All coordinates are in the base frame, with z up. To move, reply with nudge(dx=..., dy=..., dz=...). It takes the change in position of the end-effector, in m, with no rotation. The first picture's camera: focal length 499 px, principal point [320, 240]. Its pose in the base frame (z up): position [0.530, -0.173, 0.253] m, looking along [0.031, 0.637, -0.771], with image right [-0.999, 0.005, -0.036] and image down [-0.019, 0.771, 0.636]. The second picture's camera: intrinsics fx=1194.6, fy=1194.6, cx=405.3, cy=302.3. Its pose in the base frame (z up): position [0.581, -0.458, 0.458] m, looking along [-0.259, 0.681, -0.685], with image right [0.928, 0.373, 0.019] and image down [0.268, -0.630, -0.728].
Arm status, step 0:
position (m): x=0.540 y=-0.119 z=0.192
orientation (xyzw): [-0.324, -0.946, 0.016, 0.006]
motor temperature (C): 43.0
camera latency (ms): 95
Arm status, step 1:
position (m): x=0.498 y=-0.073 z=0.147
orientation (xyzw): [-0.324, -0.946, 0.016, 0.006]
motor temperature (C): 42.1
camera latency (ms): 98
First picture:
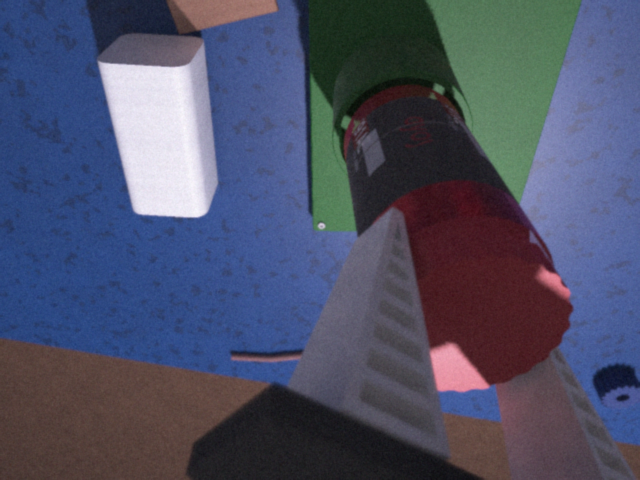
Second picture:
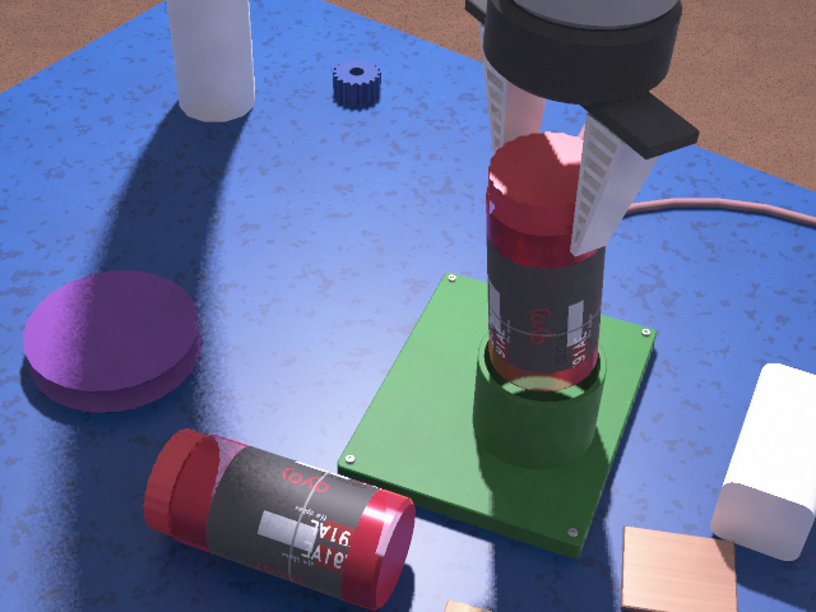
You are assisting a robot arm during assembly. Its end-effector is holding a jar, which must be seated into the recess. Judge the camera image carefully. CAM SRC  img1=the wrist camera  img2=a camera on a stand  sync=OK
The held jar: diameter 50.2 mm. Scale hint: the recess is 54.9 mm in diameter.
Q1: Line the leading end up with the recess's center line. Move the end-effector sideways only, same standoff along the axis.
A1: nudge(dx=0.000, dy=0.001, dz=0.000)
